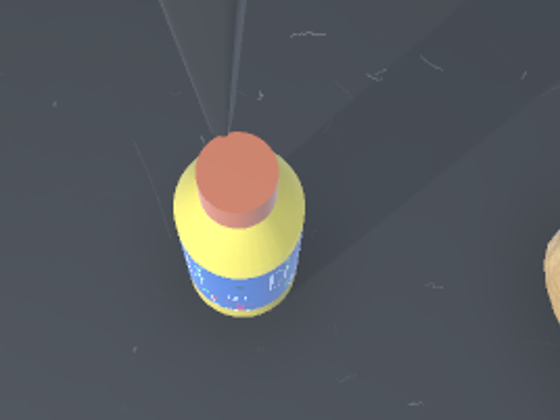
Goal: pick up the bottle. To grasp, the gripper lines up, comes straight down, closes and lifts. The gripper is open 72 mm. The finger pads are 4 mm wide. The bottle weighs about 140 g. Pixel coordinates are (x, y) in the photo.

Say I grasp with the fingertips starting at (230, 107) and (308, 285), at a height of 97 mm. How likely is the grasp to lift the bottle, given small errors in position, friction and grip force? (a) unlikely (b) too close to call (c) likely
a
